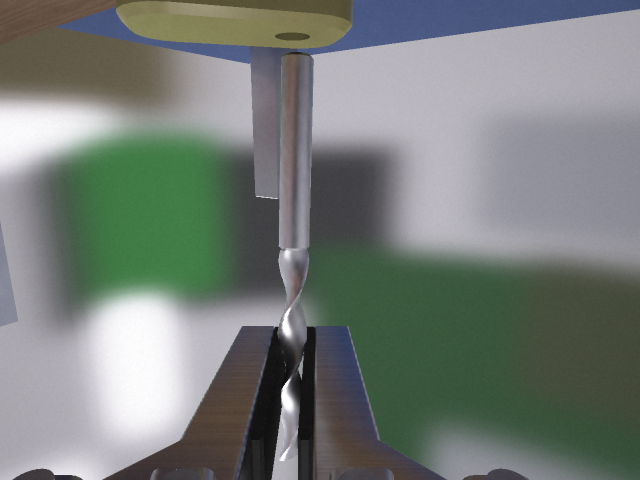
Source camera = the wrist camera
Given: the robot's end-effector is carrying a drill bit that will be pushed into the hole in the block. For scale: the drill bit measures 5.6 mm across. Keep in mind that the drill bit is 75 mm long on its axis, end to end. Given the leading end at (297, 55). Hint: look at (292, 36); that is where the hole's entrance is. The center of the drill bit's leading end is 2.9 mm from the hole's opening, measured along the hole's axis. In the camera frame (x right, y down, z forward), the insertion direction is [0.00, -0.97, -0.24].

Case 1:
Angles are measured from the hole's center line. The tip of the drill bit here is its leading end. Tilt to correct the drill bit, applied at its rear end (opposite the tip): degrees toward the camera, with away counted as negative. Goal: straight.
-5°
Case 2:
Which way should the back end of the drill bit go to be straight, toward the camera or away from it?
Away from the camera, by 5°.
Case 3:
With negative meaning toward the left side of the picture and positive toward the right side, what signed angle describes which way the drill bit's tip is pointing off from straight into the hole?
+2°
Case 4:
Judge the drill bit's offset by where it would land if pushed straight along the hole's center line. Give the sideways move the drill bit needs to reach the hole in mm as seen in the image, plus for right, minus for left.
-1 mm
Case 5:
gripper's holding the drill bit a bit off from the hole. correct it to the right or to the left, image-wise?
to the left
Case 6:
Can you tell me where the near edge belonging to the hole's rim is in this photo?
(292, 32)
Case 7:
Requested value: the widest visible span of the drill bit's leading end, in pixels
26 px
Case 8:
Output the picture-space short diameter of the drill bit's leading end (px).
7 px
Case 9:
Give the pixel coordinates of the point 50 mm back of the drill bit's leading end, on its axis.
(292, 334)
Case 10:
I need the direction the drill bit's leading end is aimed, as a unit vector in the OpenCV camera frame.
[0.03, -0.99, -0.15]
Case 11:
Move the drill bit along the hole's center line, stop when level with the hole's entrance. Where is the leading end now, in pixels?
(297, 37)
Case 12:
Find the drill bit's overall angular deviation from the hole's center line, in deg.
5 deg
